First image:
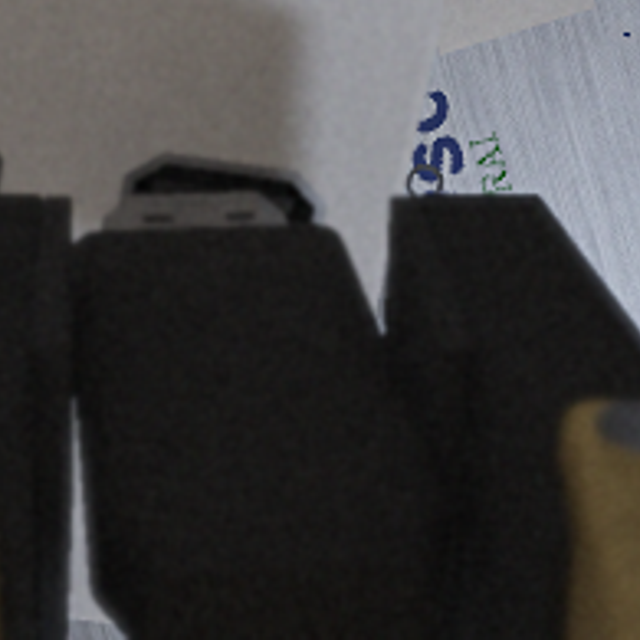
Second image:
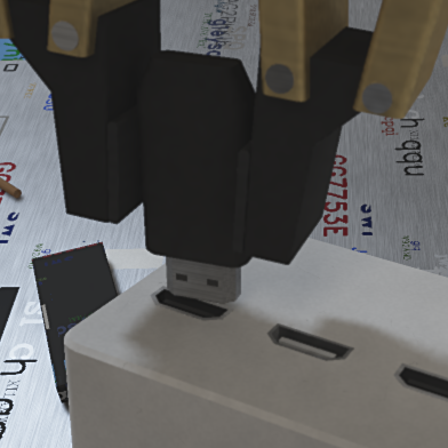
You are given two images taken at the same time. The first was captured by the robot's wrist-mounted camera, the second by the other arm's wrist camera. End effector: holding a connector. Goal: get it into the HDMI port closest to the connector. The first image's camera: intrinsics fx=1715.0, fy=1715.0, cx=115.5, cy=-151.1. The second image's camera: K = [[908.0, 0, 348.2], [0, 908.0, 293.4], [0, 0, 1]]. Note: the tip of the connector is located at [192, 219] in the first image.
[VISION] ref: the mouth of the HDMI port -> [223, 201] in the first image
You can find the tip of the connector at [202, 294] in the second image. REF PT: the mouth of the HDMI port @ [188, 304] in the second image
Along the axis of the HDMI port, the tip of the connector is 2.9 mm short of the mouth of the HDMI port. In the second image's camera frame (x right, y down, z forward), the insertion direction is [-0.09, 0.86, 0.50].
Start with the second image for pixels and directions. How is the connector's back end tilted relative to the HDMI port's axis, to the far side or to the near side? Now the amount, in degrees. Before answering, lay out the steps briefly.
Tip at [202, 294]
30 mm back along its center line: [198, 145]
If it were straight, that would be at [204, 146]
The difference has a component of 1.1 px to the far side
At about 2.09 px/mm, that's 1.1 / 2.09 = 0.5 mm
Its back end leans asin(0.5 / 30) = 1° that way, so its tip points to the near side
Final answer: far side, 1 degree
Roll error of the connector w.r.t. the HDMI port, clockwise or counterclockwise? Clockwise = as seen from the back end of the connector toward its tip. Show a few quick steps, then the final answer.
Across its tip, its midline runs from [168, 288] to [236, 300]
Matched to the HDMI port, that would run from [171, 285] to [234, 303]
So it's rolled about 10° counterclockwise
Final answer: counterclockwise
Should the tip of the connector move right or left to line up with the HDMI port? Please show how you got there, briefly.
Tip at [202, 294], HDMI port at [188, 304]
Gap along the axis ≈ 2.9 mm
Pushed straight in, it lands at [201, 307]
Its miss has a component of 13.2 px right
Scale that way ≈ 5.26 px/mm
Offset = 13.2 / 5.26 = 2.5 mm
Final answer: left
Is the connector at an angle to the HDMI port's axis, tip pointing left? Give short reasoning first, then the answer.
Tip at [202, 294]
30 mm back along its center line: [198, 145]
If it were straight, that would be at [204, 146]
The difference has a component of 5.8 px left
At about 5.8 px/mm, that's 5.8 / 5.8 = 1.0 mm
Its back end leans asin(1.0 / 30) = 2° that way, so its tip points right
Final answer: no
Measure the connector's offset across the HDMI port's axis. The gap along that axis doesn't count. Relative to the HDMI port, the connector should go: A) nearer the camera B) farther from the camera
B
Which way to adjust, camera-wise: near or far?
Far.
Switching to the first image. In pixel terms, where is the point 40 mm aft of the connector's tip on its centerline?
[273, 556]
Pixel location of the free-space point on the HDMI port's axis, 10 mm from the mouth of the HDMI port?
[236, 262]
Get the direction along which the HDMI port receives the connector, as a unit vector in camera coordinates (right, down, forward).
[-0.03, -0.25, 0.97]
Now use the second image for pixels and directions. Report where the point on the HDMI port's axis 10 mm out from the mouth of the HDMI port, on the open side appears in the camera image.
[189, 259]
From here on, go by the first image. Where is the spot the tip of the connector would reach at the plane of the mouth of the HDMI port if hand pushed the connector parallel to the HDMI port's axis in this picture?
[189, 202]
